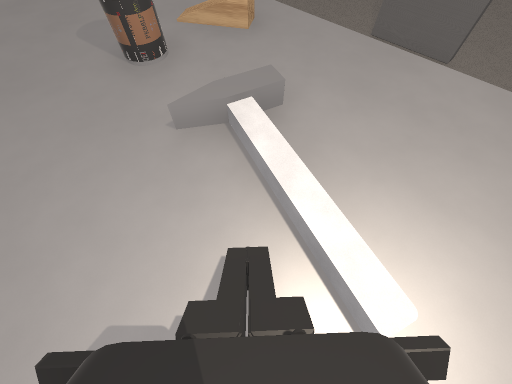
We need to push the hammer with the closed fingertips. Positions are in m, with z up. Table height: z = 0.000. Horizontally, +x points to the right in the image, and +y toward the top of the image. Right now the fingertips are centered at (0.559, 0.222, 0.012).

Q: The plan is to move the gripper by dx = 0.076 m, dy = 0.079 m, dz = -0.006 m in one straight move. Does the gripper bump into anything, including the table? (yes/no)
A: yes

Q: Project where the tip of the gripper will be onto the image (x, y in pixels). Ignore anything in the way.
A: (342, 166)

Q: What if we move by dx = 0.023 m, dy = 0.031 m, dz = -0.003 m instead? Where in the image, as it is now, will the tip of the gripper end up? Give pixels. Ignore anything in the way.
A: (281, 216)

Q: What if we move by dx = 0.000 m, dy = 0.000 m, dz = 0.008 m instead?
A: (247, 254)

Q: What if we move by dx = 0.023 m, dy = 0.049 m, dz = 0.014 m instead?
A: (282, 182)
